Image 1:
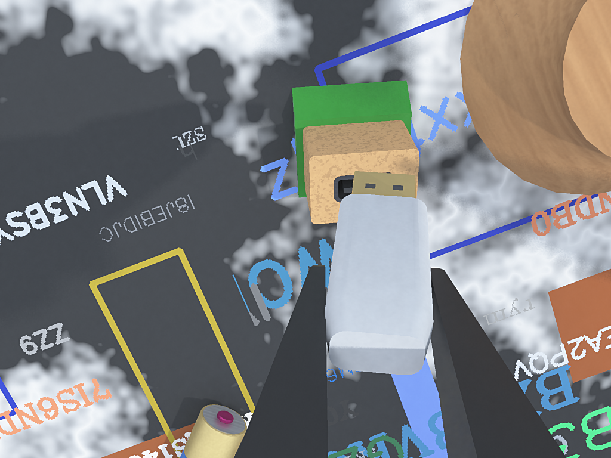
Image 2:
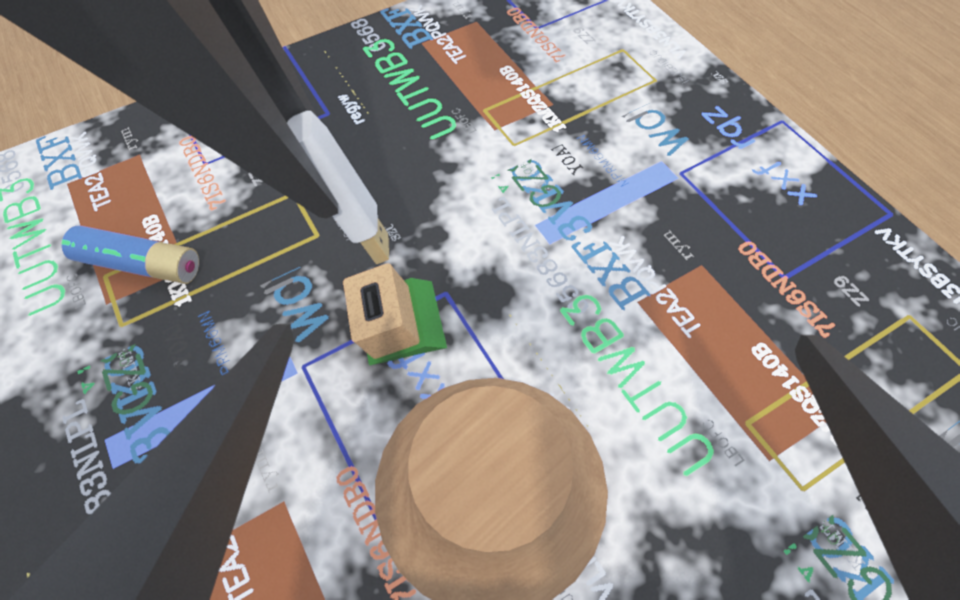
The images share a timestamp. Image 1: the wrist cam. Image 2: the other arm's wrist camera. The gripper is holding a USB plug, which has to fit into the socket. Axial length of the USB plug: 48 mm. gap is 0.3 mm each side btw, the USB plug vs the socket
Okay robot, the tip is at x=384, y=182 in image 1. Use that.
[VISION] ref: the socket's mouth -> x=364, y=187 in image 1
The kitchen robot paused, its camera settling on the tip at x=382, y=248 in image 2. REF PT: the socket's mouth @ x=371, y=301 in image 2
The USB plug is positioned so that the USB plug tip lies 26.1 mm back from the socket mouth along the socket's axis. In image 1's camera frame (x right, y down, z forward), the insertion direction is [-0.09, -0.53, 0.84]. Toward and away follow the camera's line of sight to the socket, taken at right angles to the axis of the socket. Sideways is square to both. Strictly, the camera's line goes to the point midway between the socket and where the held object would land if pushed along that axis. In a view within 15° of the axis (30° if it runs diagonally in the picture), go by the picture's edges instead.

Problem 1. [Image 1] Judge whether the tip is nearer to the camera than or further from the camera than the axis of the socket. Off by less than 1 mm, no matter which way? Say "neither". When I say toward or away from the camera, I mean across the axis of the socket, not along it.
Nearer
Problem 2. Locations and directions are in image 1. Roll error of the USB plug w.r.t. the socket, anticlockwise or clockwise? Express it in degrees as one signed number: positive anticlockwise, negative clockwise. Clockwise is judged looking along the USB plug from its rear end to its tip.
-2
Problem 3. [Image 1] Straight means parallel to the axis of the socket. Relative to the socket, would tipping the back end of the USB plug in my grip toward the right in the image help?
Yes
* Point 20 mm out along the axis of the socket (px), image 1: x=379, y=231
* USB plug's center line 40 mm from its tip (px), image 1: x=378, y=315
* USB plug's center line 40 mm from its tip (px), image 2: x=315, y=152
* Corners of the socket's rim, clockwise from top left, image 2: x=362, y=289, x=375, y=284, x=381, y=314, x=367, y=319
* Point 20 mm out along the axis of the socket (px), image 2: x=346, y=275
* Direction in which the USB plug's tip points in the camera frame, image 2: [0.33, 0.59, 0.74]
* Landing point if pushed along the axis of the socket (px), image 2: x=412, y=285
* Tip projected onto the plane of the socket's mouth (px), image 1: x=362, y=128
